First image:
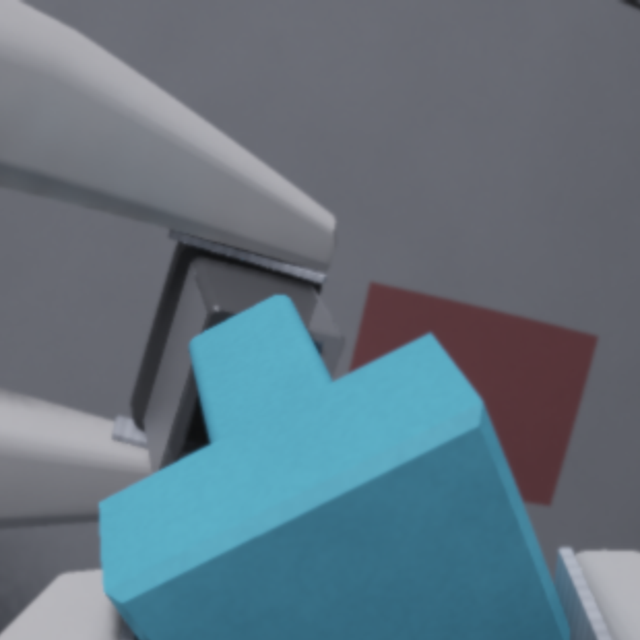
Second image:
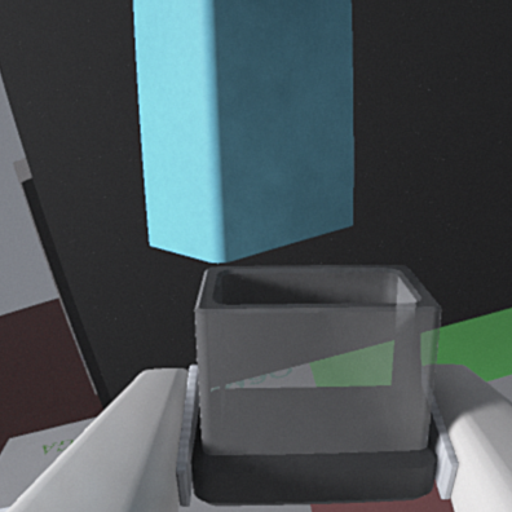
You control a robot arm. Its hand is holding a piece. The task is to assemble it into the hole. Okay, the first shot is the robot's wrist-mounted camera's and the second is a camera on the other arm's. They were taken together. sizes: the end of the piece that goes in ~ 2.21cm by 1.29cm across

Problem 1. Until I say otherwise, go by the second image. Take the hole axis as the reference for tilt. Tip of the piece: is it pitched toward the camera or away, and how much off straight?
Away, 2°
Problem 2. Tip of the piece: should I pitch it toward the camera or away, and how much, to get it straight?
Toward, 2°
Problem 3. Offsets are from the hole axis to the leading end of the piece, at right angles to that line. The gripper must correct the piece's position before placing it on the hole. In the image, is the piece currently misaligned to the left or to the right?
To the left
